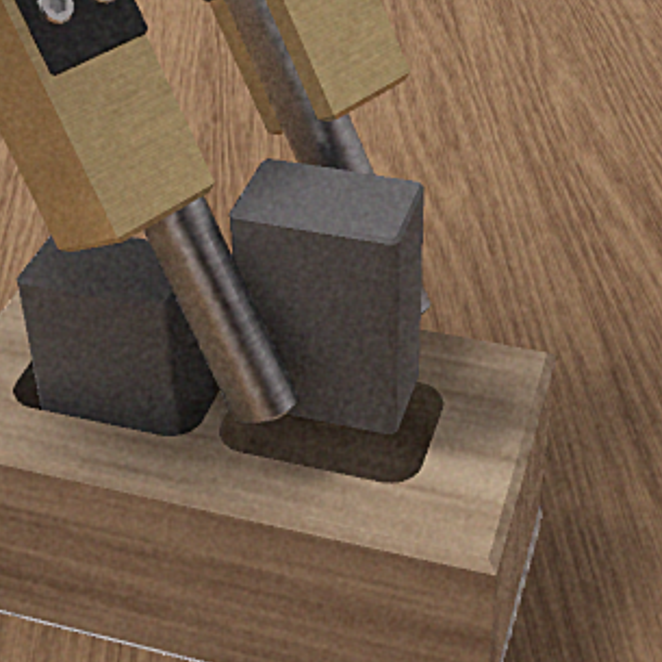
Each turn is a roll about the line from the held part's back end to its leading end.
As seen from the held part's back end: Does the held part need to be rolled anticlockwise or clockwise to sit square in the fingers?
clockwise
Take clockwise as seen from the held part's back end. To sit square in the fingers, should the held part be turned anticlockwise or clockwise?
clockwise
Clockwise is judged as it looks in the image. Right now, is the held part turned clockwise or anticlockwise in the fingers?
anticlockwise
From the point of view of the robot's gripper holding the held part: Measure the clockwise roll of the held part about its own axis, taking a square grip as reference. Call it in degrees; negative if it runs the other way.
-26.0
